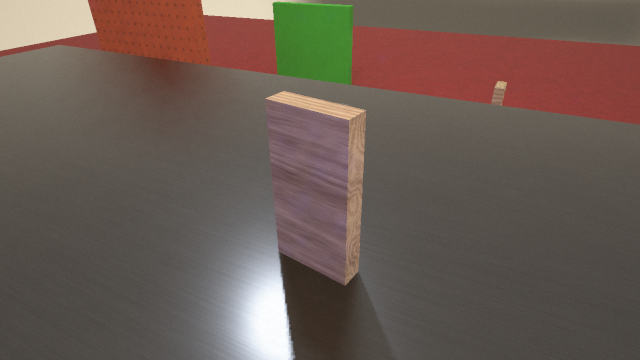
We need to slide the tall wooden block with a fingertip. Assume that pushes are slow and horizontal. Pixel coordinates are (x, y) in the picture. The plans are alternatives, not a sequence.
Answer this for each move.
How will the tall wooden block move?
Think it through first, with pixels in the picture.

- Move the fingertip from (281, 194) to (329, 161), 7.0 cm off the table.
Center of mass: (315, 191)
The push is 7.0 cm up, and the edge of the base is 0.8 cm past the center of mass.
Tipping takes table friction over about 0.1, and most tables have more.
Answer: It starts to tip over.

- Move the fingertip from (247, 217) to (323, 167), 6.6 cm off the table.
Center of mass: (315, 191)
The push is 6.6 cm up, and the edge of the base is 0.8 cm past the center of mass.
Tipping takes table friction over about 0.1, and most tables have more.
Answer: It starts to tip over.
